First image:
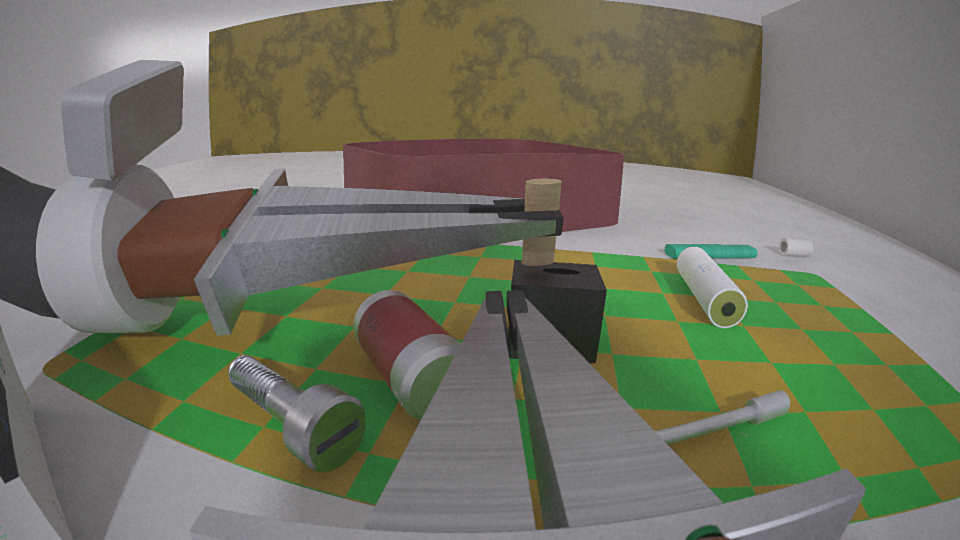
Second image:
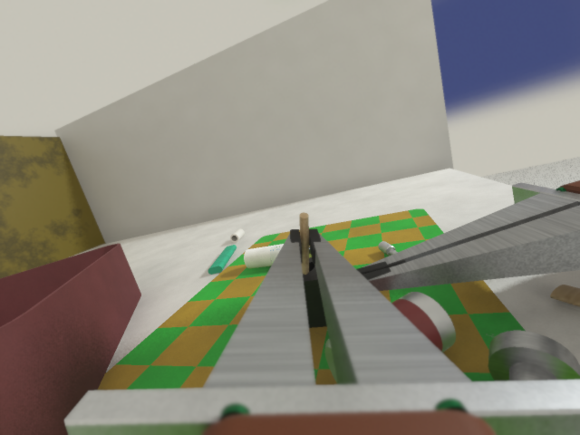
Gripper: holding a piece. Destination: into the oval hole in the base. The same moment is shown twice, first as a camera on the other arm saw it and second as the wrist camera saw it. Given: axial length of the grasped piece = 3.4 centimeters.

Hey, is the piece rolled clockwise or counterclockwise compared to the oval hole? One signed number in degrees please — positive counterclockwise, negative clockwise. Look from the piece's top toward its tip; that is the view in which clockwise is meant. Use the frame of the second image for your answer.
+13

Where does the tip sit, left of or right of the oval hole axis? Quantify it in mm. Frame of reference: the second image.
left, 3.3 mm

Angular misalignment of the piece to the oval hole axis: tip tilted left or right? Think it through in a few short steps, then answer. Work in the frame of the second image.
Tip at (304, 269)
30 mm back along its center line: (304, 222)
If it were straight, that would be at (292, 223)
The difference has a component of 11.8 px right
At about 1.72 px/mm, that's 11.8 / 1.72 = 6.9 mm
Its top leans asin(6.9 / 30) = 13° that way, so its tip points left
So: left

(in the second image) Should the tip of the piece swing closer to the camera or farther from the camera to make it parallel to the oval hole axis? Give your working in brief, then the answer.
If it were straight, the piece would be seen about 67° from end-on
It's seen about 63° from end-on
Its top leans 67 - 63 = 4° closer to the camera, so its tip points farther from the camera
So: closer

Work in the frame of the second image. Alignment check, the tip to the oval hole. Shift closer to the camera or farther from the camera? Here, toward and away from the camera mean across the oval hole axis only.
farther

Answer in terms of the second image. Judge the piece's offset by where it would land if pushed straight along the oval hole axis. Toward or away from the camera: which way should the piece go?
Away from the camera
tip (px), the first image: (537, 262)
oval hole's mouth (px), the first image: (561, 271)
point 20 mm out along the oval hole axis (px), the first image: (565, 221)
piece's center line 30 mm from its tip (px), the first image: (543, 191)
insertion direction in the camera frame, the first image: [-0.03, 0.94, 0.34]
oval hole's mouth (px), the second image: (309, 266)
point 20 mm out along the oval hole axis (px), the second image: (301, 238)
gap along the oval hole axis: 3.0 mm
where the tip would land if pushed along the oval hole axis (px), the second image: (306, 273)
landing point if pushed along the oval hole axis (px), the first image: (537, 269)

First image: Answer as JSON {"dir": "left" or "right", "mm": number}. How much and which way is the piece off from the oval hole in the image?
{"dir": "left", "mm": 9.5}

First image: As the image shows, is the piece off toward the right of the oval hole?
No
